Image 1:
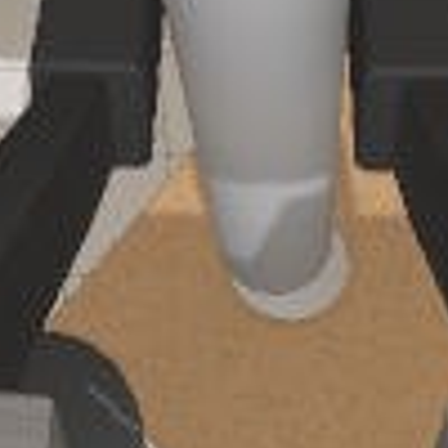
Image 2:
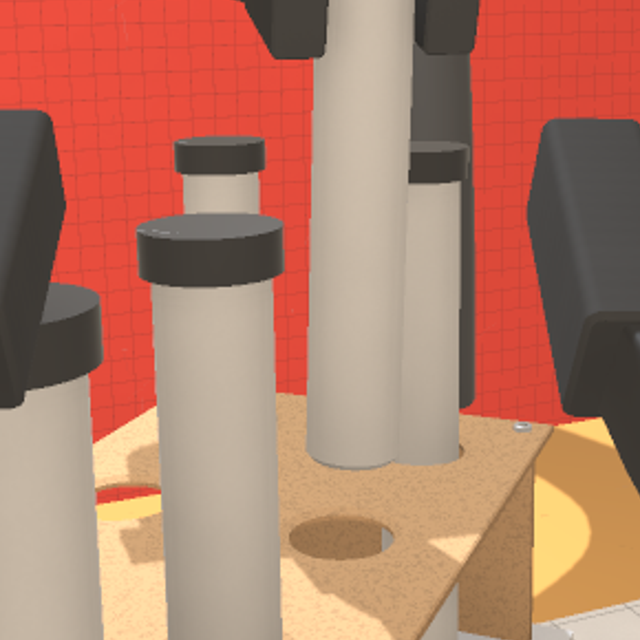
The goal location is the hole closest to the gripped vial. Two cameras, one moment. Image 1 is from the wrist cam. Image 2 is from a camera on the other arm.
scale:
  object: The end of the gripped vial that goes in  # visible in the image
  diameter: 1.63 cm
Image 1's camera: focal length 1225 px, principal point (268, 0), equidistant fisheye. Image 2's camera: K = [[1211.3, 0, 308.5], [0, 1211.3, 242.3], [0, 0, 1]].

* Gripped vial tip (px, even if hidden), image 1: (275, 242)
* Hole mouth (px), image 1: (289, 259)
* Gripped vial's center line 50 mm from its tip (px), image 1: (265, 107)
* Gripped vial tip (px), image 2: (352, 455)
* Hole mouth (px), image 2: (341, 531)
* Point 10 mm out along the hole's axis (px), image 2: (340, 478)
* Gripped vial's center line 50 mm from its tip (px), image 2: (360, 172)
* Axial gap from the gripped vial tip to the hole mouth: 14 mm
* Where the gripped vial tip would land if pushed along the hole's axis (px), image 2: (353, 527)
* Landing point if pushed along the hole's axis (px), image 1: (273, 267)
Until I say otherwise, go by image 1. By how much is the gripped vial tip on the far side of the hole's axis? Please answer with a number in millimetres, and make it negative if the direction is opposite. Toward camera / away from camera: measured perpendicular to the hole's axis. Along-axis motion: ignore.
-1
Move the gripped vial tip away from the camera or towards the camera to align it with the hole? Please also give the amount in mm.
Away, 1 mm
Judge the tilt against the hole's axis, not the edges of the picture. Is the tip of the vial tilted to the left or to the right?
The tip is tilted to the right.
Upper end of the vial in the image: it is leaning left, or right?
left
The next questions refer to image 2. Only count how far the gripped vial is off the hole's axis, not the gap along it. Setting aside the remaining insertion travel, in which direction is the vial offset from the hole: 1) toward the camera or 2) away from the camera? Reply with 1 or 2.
2
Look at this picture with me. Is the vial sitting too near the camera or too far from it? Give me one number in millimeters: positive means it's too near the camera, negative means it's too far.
-2 mm
